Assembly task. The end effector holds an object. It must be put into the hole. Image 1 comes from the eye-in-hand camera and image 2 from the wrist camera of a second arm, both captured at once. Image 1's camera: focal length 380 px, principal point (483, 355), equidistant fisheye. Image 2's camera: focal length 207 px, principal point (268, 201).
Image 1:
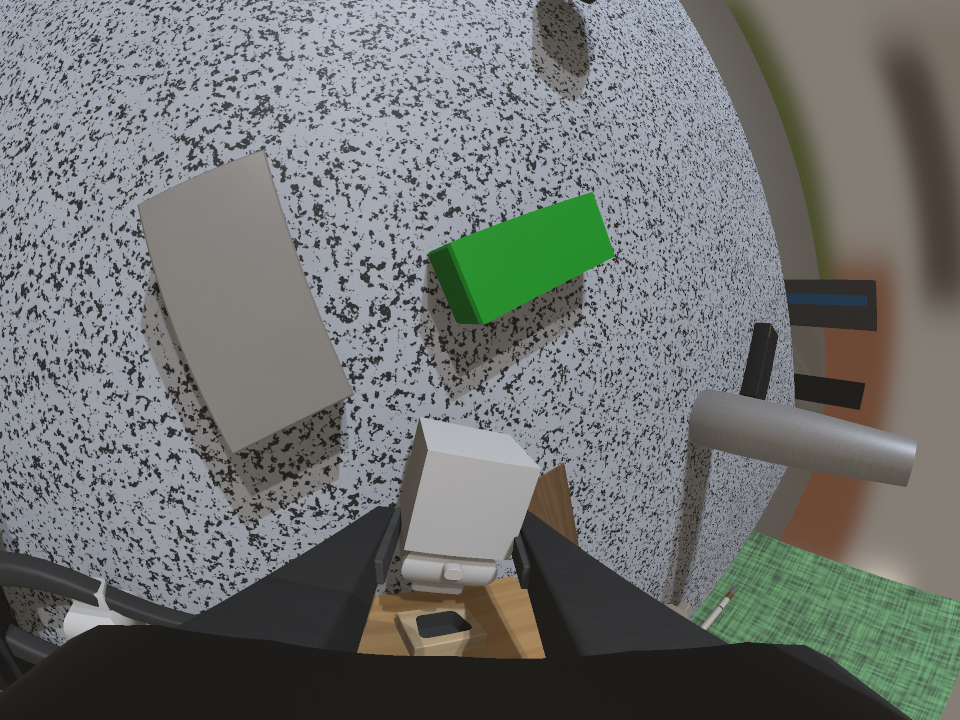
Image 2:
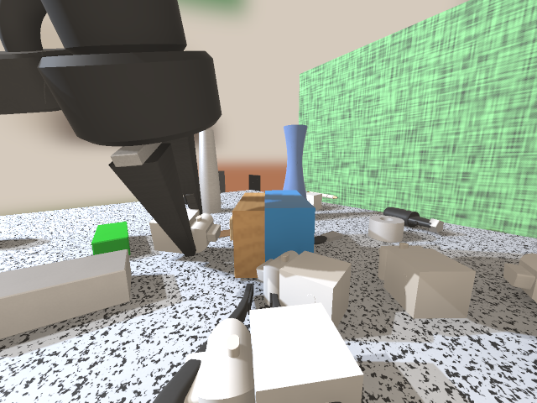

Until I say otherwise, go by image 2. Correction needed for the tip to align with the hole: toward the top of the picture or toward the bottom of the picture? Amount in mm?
Up, 7.0 mm
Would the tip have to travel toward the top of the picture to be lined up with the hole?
Yes
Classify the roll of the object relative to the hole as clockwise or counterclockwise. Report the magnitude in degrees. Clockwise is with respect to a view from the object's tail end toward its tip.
Clockwise, 14°
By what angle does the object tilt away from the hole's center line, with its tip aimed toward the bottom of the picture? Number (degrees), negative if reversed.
6
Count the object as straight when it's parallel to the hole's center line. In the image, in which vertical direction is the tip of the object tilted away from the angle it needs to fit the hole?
Down
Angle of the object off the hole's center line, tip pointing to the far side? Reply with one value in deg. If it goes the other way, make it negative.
-3
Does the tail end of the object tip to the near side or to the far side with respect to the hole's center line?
Far side
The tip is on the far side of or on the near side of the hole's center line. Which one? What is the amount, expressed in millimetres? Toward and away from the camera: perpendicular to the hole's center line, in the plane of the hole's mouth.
Far side, 1.5 mm
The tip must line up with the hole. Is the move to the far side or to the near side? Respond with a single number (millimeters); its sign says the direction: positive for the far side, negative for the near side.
-1.5
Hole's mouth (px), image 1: (441, 623)
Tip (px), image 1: (434, 583)
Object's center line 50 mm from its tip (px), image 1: (473, 447)
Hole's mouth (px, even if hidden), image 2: (232, 225)
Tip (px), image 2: (218, 233)
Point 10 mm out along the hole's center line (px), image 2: (220, 225)
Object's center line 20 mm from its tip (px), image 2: (196, 231)
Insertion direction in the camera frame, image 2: [1.00, -0.01, 0.01]
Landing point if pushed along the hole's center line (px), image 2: (232, 233)
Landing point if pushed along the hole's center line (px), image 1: (431, 610)
